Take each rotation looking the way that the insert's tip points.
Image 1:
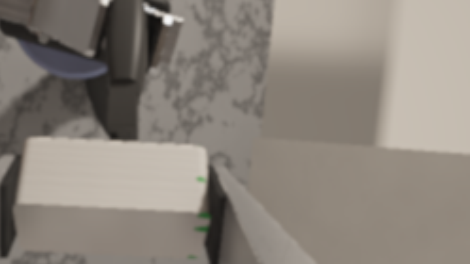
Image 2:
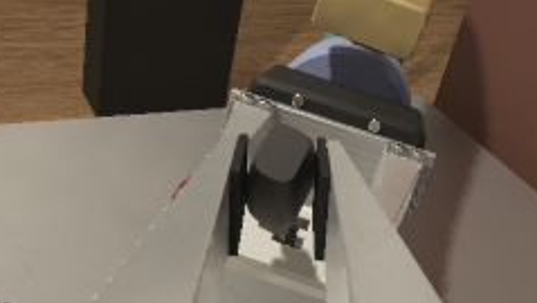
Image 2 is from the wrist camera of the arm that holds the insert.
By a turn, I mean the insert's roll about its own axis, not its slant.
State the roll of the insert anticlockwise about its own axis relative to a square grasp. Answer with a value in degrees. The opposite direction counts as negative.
-23
